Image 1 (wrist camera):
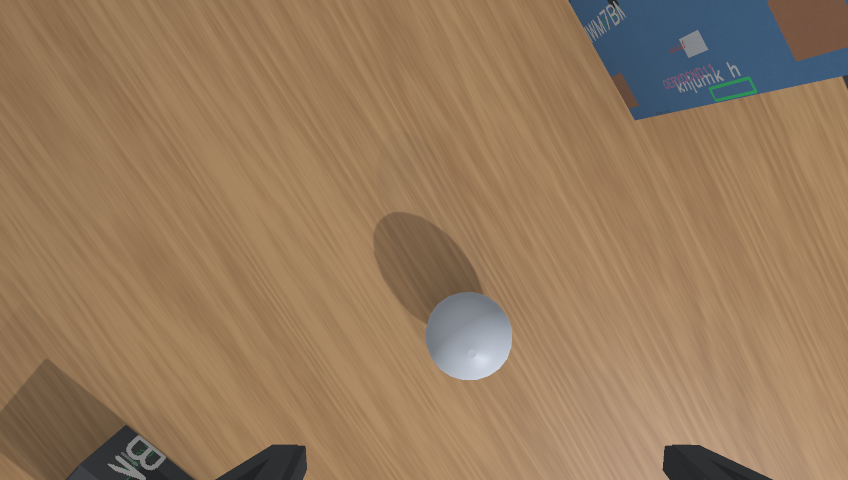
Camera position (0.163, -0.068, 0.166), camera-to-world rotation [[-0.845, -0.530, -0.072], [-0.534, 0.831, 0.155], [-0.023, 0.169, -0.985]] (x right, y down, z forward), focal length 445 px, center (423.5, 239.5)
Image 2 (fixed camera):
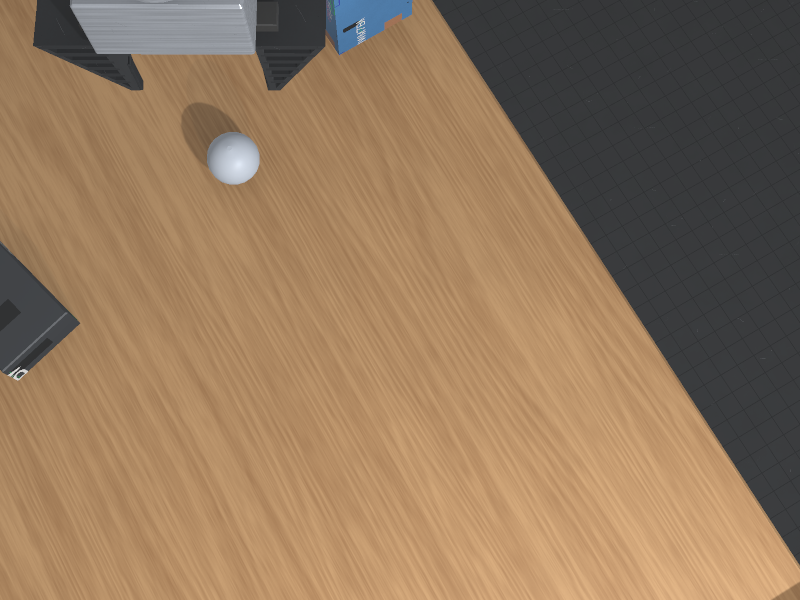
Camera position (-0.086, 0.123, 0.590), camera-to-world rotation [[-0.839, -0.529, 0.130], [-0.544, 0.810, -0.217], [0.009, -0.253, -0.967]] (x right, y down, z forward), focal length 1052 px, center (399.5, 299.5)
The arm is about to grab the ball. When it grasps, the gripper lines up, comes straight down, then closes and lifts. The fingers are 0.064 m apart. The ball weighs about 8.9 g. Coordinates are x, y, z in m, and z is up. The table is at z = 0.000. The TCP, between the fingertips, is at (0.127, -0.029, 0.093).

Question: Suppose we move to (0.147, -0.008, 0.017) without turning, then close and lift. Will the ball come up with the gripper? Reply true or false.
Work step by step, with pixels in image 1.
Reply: Open fingertips: (289, 335) and (471, 334)
Their height above the table: 0.017 m
Way in: a finger hits the ball at (476, 351).
Answer: false

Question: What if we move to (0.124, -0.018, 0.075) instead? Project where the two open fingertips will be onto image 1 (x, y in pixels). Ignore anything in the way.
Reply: (317, 451) and (604, 451)

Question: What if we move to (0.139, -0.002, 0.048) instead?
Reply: (267, 407) and (490, 407)

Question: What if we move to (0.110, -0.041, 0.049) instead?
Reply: (424, 351) and (657, 350)

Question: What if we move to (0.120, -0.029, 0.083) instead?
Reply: (351, 444) and (667, 444)

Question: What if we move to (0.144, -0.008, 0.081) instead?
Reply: (205, 456) and (506, 457)
